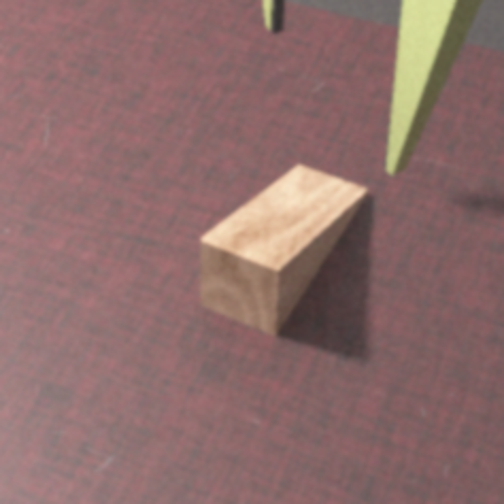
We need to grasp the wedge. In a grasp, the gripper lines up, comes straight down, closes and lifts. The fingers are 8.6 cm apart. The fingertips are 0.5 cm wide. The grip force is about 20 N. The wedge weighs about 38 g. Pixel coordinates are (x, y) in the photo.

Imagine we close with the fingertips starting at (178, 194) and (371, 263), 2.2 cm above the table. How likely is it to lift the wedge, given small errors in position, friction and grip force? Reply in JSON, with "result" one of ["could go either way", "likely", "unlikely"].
{"result": "likely"}
